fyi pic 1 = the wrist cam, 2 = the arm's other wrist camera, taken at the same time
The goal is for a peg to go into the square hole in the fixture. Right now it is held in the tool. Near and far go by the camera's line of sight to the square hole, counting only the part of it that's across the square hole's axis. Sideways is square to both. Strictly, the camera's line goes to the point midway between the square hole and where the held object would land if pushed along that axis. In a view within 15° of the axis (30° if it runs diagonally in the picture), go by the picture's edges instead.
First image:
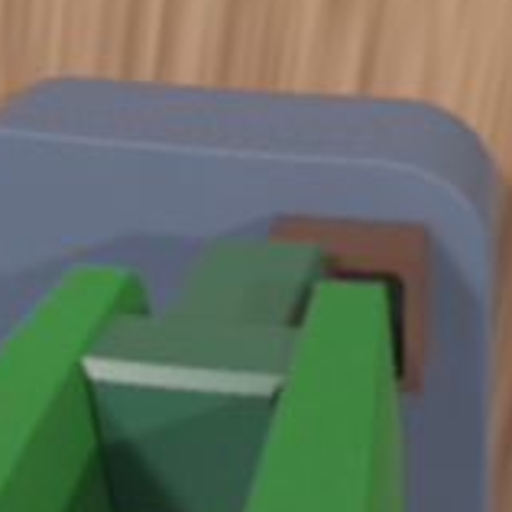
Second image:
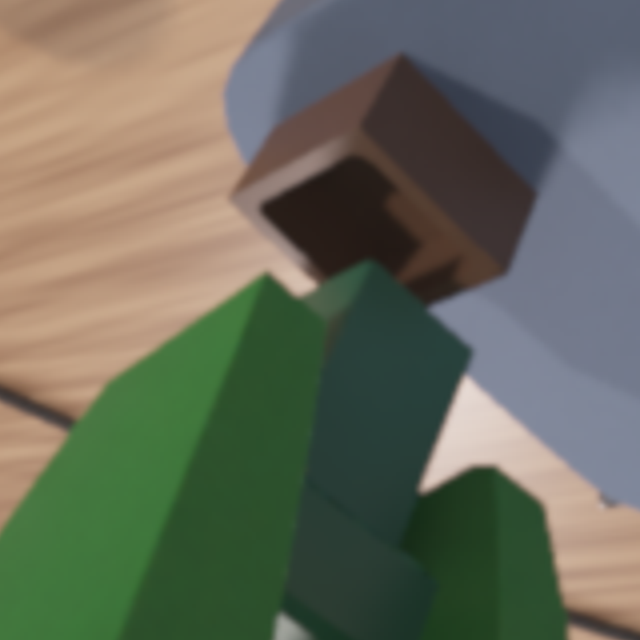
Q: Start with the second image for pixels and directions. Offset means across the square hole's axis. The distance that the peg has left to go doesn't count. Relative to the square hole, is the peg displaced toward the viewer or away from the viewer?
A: Away from the viewer

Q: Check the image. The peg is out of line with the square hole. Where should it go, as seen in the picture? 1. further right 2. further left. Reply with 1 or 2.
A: 2

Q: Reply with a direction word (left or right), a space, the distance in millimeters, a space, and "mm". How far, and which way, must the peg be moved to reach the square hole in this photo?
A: left 3.8 mm
